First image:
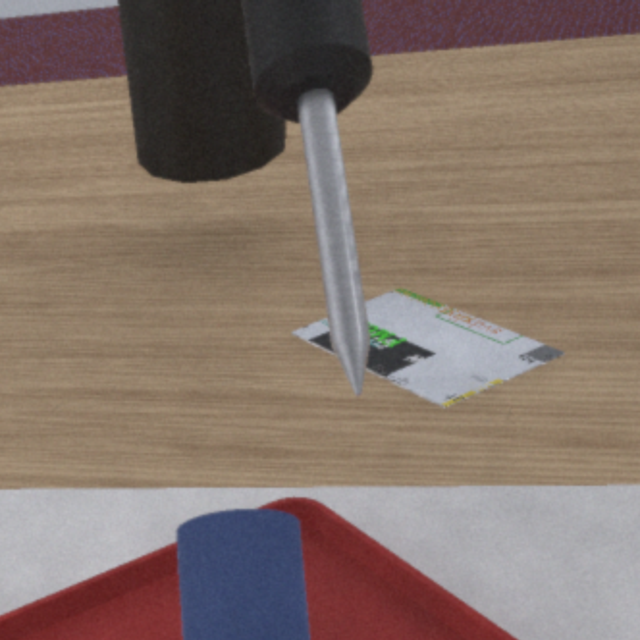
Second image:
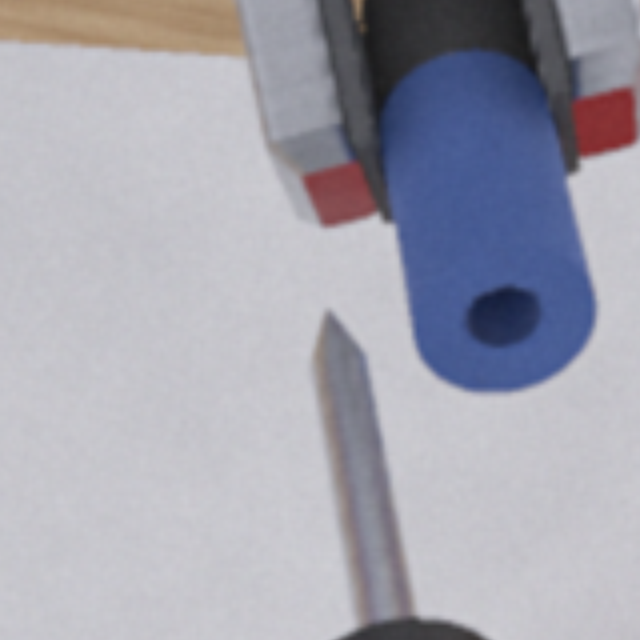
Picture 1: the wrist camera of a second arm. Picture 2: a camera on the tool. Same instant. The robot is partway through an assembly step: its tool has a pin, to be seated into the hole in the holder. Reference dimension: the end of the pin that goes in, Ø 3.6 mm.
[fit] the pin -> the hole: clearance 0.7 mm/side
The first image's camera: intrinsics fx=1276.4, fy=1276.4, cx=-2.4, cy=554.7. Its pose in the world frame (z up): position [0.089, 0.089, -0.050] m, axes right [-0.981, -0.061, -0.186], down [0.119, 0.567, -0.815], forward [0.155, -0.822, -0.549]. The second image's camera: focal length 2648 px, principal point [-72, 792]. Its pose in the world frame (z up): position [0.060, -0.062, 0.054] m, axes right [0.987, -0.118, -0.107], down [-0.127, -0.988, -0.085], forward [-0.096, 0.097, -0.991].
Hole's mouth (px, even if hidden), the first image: [237, 528]
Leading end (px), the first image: [358, 394]
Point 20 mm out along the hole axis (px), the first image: [223, 345]
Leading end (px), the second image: [328, 312]
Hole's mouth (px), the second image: [504, 321]
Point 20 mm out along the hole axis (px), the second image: [545, 518]
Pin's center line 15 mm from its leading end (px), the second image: [357, 466]
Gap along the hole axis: 9.3 mm
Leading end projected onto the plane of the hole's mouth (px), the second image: [317, 226]
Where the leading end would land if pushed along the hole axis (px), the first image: [368, 488]
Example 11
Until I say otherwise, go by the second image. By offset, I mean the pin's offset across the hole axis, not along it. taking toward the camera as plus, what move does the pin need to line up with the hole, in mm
-10.4 mm
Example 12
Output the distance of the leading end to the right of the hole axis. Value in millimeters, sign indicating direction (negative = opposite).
-10.8
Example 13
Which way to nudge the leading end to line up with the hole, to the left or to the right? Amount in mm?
Right, 10.8 mm
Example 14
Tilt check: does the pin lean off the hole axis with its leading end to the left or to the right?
Left
